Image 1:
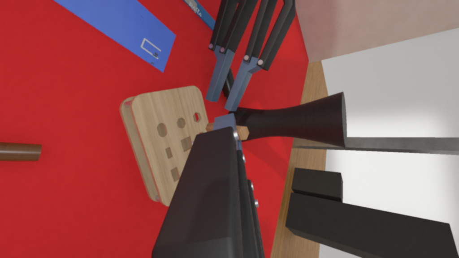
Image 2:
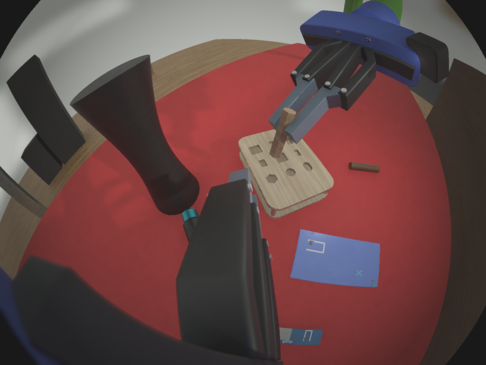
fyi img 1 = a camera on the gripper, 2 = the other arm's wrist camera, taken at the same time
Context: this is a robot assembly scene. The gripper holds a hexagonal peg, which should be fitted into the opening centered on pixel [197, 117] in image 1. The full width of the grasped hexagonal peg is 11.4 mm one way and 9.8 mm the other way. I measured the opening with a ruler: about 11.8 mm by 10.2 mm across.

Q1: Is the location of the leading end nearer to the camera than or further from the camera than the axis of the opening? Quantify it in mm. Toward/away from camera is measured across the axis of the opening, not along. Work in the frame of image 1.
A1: 3.7 mm nearer
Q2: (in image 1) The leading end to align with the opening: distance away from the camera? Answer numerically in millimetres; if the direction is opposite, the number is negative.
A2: 3.7
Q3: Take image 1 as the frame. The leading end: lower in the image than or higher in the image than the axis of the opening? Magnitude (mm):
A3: 11.4 mm lower
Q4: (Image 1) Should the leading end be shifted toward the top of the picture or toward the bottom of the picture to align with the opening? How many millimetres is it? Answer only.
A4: 11.4 mm up
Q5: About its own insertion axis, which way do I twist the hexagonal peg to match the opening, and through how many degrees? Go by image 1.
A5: Clockwise, through 15 degrees.
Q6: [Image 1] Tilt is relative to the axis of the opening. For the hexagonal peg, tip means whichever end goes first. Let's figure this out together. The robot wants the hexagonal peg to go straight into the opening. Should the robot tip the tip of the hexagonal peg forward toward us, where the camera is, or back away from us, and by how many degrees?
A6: Forward toward us, 12 degrees.
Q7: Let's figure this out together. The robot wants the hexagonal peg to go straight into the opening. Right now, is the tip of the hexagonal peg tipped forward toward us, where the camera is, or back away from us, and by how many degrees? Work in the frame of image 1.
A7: Back away from us, 12 degrees.
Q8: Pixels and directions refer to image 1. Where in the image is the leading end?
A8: (210, 128)
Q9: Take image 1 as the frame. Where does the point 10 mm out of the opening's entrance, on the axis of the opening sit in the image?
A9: (204, 116)
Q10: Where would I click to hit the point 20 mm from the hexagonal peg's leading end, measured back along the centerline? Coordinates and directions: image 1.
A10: (223, 130)
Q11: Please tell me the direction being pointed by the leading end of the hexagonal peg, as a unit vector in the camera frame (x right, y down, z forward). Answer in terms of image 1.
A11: [-0.64, -0.07, 0.76]
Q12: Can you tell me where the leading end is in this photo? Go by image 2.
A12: (274, 154)
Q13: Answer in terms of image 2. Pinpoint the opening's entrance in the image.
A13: (271, 178)
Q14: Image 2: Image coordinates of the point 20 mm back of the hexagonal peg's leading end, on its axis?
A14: (281, 136)
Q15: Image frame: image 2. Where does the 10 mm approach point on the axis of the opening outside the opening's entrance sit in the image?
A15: (272, 172)
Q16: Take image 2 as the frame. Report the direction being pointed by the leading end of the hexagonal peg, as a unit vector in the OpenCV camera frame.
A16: [-0.14, 0.65, 0.75]
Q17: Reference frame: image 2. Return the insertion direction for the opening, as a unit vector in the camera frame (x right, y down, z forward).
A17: [0.06, 0.56, 0.83]
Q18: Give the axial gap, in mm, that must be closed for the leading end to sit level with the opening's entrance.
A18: 20.9 mm
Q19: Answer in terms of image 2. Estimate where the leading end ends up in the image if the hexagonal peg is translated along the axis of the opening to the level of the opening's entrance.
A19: (273, 168)
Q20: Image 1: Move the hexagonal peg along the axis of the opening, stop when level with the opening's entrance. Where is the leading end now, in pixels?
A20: (195, 128)
